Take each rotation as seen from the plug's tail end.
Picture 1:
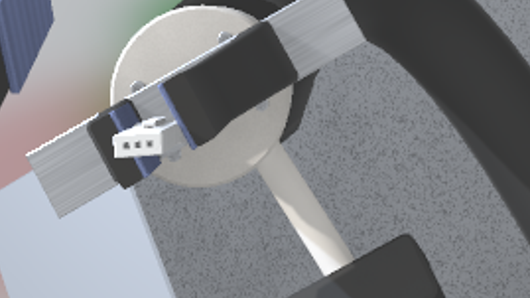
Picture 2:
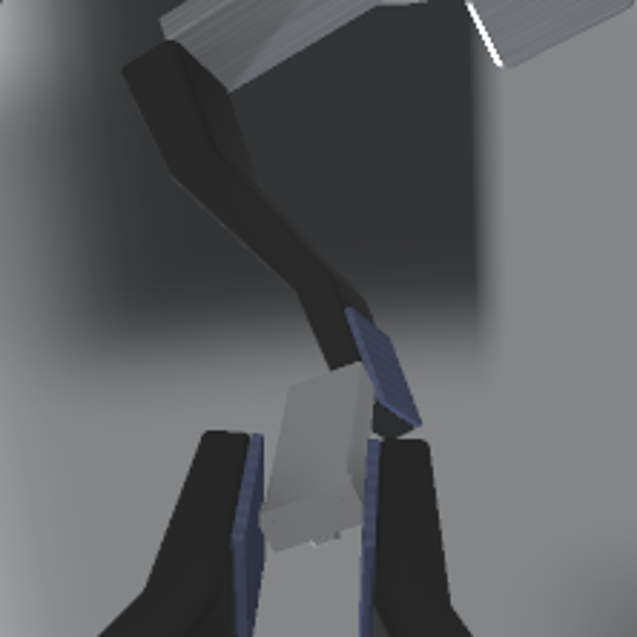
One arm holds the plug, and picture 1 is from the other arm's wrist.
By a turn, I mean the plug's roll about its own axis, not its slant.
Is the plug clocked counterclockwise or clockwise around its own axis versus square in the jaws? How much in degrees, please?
25 degrees counterclockwise
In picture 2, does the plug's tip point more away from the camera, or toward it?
Away
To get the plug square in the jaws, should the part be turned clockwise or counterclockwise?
Clockwise
